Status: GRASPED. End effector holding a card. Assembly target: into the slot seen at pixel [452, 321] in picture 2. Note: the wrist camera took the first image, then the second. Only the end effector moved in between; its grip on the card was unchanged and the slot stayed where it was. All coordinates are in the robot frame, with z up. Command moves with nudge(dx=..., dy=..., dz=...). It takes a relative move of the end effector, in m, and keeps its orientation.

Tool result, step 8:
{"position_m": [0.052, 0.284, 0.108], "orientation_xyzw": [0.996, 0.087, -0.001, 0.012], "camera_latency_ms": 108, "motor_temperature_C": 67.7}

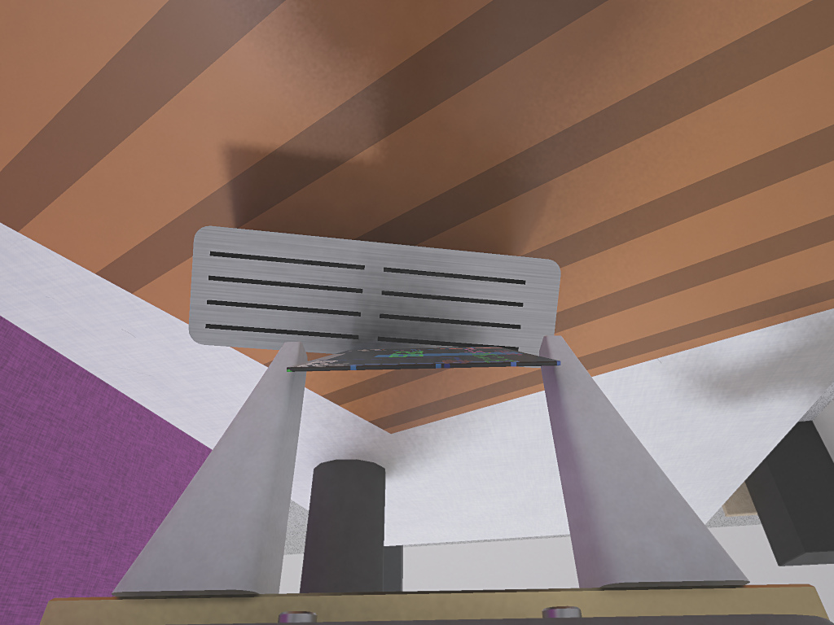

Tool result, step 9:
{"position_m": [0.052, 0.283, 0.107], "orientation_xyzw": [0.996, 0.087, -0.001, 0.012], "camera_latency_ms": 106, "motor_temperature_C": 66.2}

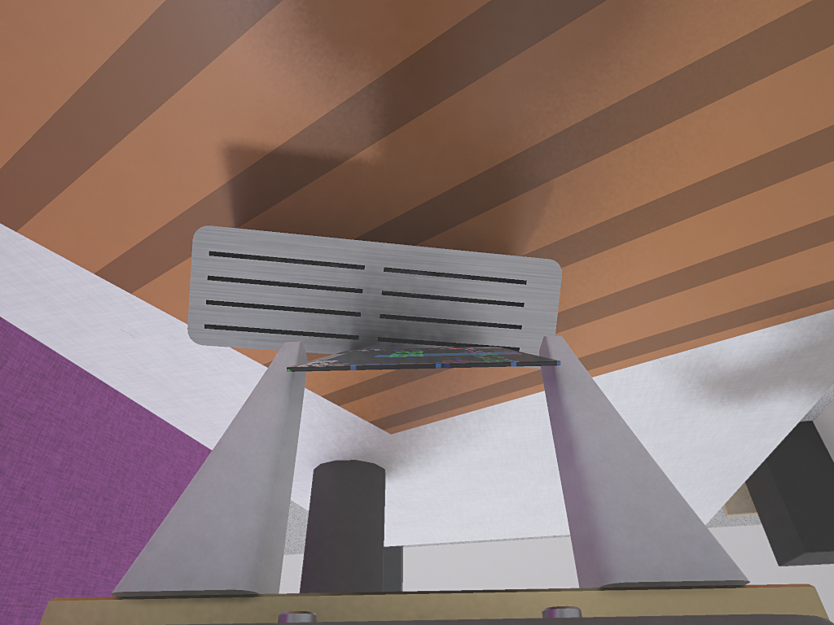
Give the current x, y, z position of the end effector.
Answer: [0.052, 0.283, 0.107]
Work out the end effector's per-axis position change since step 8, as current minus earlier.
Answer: [0.000, -0.001, -0.001]
